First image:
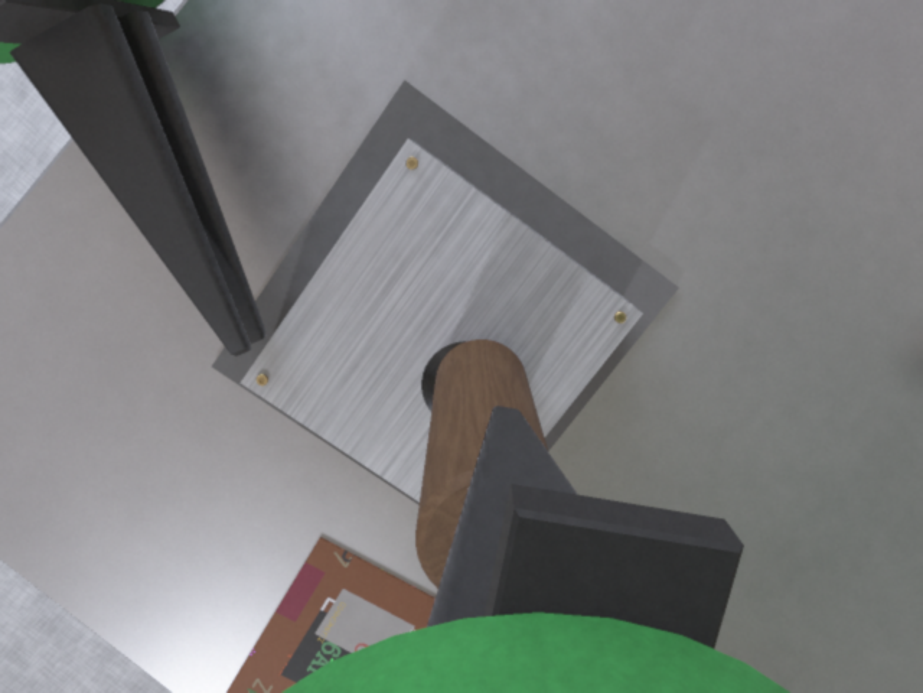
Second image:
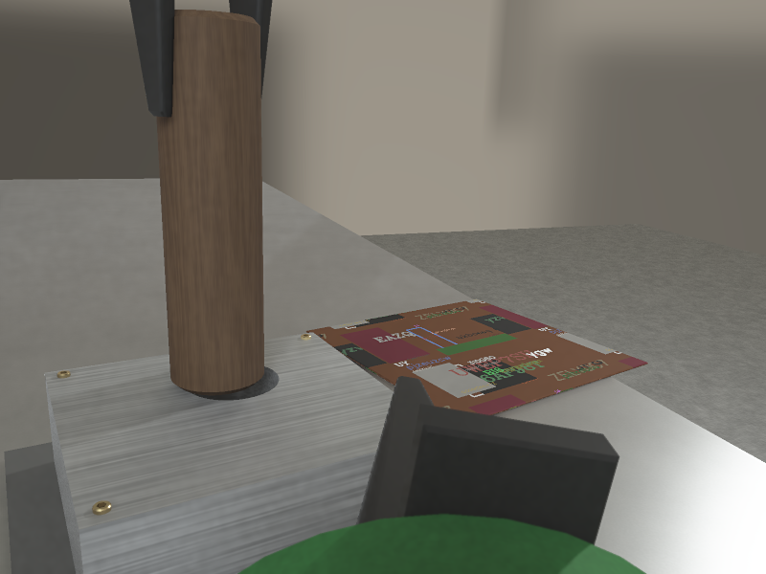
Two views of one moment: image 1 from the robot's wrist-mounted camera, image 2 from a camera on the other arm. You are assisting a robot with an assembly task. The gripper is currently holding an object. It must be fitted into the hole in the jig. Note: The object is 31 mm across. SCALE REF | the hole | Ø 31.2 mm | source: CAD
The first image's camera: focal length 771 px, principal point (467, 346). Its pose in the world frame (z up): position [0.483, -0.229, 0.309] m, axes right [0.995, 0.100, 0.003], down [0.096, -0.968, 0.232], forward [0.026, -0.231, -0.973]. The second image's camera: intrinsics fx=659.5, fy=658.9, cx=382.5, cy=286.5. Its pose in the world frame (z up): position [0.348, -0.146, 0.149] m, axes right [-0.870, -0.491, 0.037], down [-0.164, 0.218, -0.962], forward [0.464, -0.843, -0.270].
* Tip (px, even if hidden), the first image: (481, 382)
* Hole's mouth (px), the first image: (466, 385)
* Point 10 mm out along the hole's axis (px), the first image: (466, 394)
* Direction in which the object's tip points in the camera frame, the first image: [0.00, -0.23, 0.97]
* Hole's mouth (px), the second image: (232, 380)
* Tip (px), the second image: (218, 378)
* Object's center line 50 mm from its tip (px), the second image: (213, 234)
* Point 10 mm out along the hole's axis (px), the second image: (231, 352)
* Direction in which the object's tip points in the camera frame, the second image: [-0.04, 0.96, 0.27]
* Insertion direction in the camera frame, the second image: [-0.04, 0.96, 0.27]
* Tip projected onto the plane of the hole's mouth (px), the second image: (218, 378)
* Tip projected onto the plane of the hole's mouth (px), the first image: (481, 381)
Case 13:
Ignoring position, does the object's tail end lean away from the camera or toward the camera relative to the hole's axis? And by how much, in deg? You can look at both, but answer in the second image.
0 degrees
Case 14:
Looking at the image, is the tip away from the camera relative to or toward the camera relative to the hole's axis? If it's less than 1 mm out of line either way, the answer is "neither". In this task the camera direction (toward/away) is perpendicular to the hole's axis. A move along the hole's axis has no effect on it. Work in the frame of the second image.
Away
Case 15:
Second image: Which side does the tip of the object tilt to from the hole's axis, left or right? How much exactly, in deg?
0 degrees
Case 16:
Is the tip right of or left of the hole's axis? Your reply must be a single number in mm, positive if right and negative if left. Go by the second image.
-5
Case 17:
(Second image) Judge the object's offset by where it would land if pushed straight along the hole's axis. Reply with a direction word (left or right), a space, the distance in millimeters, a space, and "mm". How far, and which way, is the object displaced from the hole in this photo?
left 5 mm
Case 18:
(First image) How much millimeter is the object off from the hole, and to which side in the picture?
5 mm to the right
